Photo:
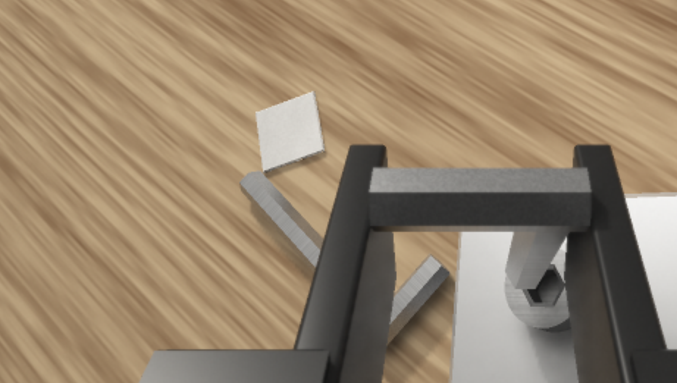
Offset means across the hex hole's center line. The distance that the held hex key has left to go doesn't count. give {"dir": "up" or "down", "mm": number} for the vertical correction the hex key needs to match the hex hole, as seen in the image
{"dir": "down", "mm": 1}
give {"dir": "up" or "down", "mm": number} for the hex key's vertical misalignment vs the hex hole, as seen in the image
{"dir": "up", "mm": 1}
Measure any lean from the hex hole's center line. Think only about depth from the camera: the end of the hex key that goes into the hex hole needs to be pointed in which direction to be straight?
Toward the camera
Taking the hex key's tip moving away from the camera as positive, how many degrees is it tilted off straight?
20°
